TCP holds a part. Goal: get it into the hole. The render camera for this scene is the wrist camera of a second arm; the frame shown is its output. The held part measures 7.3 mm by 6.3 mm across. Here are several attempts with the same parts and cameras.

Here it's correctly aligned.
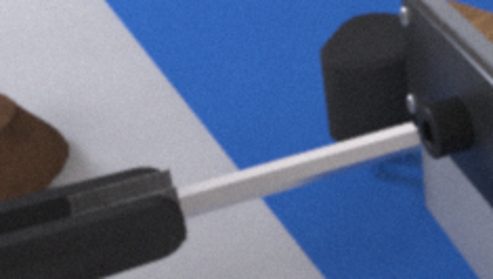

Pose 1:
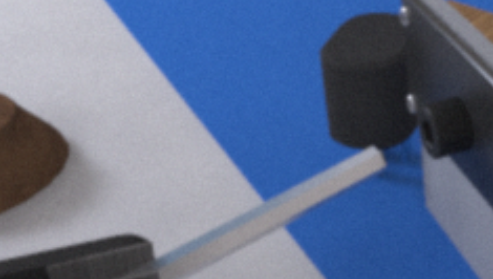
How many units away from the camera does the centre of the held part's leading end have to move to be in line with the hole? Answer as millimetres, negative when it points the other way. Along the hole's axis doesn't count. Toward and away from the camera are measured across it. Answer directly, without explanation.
-5.7

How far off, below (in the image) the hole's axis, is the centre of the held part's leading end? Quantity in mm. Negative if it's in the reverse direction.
+2.8

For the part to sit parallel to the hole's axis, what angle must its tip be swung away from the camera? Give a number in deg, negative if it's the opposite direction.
-4
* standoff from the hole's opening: 12.1 mm

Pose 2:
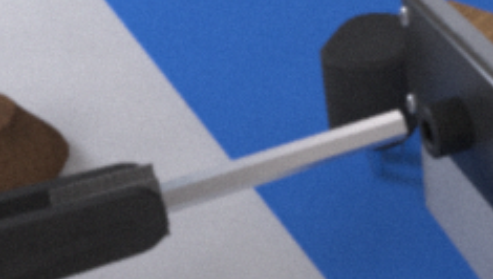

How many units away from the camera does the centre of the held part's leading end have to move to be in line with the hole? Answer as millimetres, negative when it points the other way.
+2.5

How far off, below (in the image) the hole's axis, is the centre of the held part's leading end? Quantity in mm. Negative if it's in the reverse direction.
-3.9

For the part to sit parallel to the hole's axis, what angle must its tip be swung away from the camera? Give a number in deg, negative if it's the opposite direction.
-1
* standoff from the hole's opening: 6.4 mm

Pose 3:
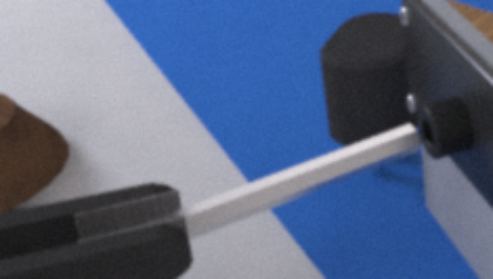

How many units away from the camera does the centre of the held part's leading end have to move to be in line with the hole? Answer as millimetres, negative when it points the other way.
0.0

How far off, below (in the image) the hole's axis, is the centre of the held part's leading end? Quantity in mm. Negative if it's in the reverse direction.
+0.1

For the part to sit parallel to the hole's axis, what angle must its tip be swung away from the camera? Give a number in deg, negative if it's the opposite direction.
-4
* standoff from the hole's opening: 3.3 mm

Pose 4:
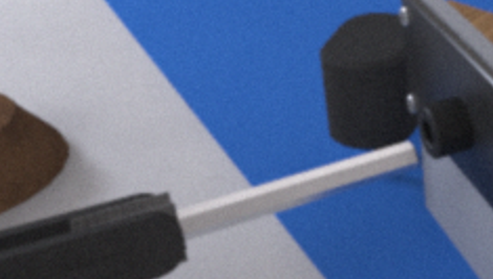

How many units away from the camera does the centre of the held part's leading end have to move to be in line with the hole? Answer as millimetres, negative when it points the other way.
-3.7

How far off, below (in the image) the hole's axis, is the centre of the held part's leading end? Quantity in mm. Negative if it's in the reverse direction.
+4.3

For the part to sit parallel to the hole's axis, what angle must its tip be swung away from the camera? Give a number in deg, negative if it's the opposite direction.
-1
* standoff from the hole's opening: 3.9 mm

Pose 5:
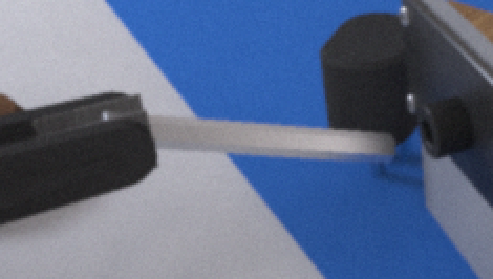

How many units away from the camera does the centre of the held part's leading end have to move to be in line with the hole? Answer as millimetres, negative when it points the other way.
-0.9

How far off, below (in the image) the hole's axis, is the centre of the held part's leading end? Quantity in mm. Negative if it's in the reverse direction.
+1.2

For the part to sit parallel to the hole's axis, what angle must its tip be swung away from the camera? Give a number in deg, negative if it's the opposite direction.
-13
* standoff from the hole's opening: 10.1 mm

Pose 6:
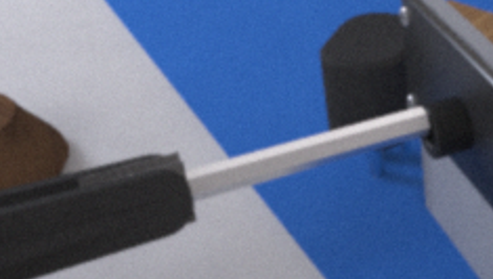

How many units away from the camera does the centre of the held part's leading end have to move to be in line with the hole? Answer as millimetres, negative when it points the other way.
+2.3

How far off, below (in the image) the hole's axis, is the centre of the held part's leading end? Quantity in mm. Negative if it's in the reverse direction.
-3.2

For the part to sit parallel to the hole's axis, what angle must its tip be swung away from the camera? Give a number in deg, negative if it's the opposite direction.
+1
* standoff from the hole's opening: 0.2 mm
